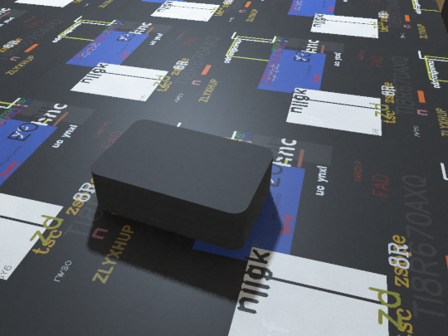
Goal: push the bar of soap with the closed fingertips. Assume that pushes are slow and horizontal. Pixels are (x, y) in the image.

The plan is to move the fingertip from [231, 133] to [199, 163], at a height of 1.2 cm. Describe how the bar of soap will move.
It slides along with almost no turn.
